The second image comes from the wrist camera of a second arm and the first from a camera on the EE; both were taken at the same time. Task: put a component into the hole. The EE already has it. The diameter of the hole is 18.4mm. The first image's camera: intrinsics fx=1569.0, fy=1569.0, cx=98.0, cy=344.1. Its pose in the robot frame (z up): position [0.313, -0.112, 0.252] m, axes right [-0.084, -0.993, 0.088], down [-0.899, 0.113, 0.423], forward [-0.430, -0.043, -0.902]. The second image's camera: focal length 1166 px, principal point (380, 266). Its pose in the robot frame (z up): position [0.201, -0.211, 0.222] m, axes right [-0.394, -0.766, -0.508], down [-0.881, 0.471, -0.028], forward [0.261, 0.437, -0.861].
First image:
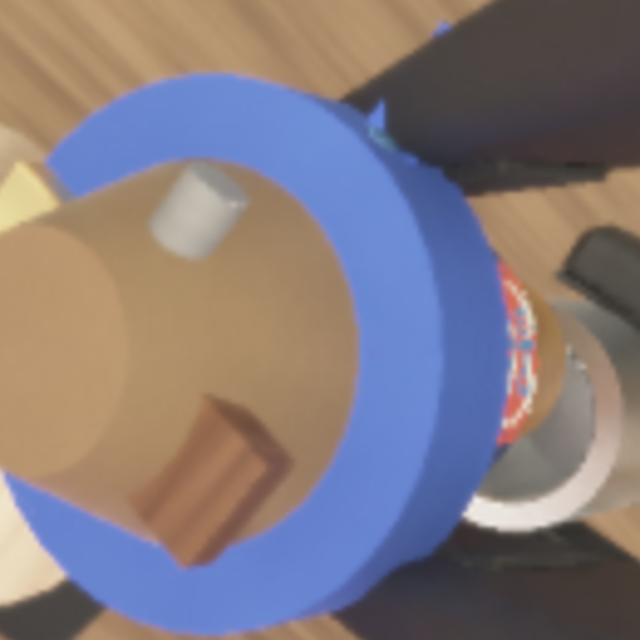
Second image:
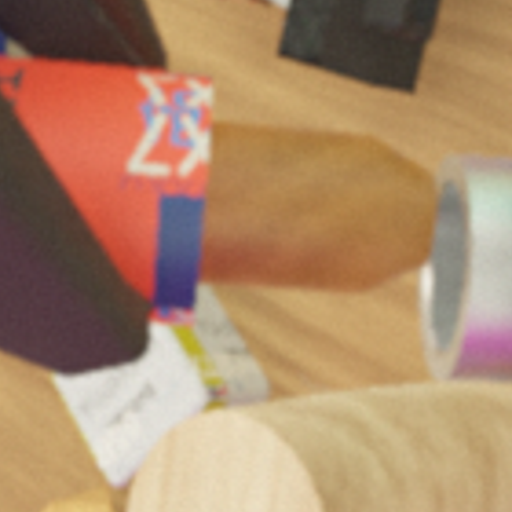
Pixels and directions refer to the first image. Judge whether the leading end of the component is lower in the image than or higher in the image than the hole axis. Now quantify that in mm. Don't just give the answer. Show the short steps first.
Tip at (509, 360), hole at (507, 412)
Gap along the axis ≈ 1.7 mm
Pushed straight in, it lands at (516, 359)
Its miss has a component of 52.3 px toward the top of the picture
Scale that way ≈ 9.47 px/mm
Offset = 52.3 / 9.47 = 5.5 mm
=> 5.5 mm higher
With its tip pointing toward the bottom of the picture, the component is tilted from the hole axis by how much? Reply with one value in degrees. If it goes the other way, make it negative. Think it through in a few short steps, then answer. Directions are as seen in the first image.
Tip at (509, 360)
50 mm back along its center line: (249, 354)
If it were straight, that would be at (248, 366)
The difference has a component of 11.5 px toward the top of the picture
At about 12.55 px/mm, that's 11.5 / 12.55 = 0.9 mm
Its rear end leans asin(0.9 / 50) = 1° that way, so its tip points toward the bottom of the picture
=> 1
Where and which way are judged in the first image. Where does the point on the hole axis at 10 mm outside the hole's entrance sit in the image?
(466, 416)
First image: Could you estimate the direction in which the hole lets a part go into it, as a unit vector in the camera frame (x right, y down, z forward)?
[0.62, 0.00, 0.78]
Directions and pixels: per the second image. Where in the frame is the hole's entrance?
(443, 267)
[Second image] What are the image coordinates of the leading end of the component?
(426, 219)
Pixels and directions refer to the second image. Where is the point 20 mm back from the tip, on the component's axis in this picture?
(245, 205)
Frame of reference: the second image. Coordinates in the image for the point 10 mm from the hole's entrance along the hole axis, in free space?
(353, 262)
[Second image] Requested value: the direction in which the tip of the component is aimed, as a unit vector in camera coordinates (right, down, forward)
[0.98, 0.07, 0.17]
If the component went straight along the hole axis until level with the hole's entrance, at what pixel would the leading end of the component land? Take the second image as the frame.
(441, 220)
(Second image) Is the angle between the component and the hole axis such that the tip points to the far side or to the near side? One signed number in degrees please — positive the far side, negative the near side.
-1
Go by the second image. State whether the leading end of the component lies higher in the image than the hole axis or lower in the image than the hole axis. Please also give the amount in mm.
5.2 mm higher
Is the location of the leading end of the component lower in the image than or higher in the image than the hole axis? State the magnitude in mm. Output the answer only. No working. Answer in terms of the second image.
5.2 mm higher
